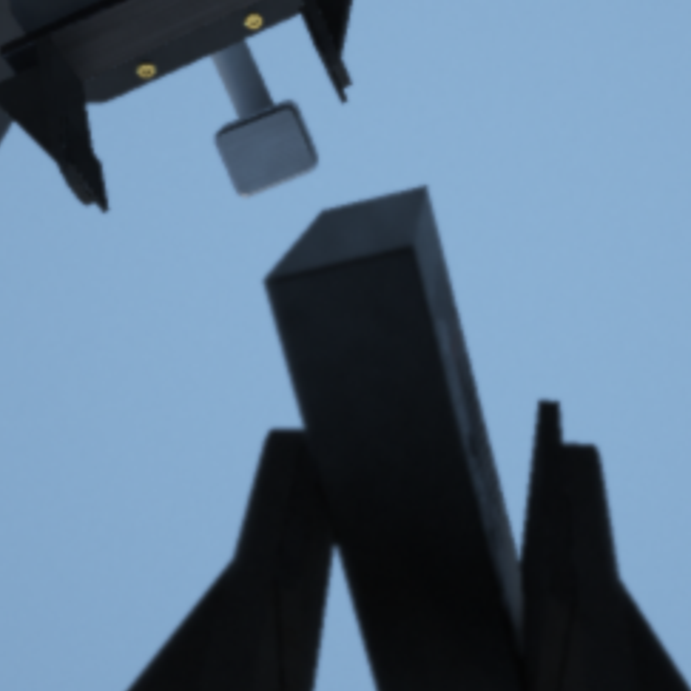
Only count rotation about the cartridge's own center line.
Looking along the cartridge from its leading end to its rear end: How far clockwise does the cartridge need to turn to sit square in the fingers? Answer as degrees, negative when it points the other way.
-17
